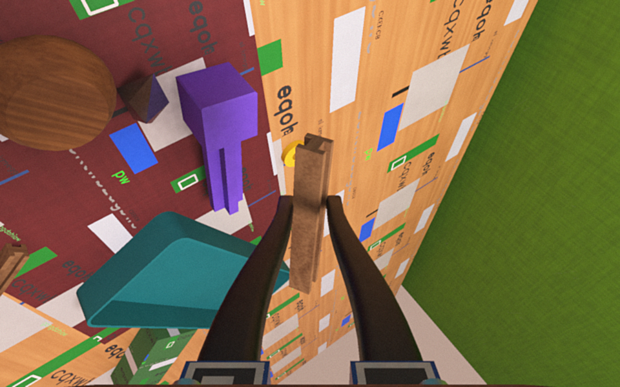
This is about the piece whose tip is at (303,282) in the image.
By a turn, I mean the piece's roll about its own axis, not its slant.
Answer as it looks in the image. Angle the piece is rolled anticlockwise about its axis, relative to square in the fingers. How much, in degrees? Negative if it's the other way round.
-23
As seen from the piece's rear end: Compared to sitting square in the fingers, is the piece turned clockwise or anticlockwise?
Clockwise
